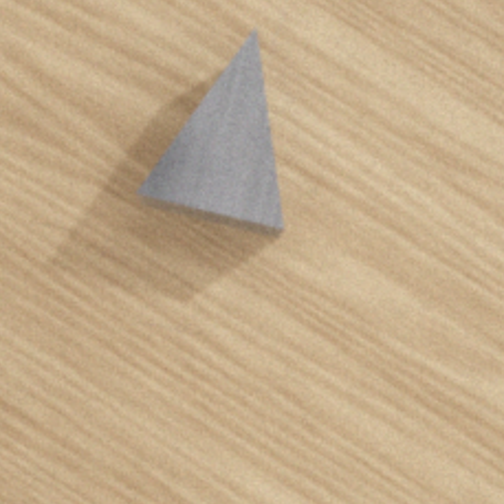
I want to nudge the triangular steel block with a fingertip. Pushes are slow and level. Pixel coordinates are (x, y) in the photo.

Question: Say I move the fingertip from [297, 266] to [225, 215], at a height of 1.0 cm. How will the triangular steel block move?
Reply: It slides along with almost no turn.
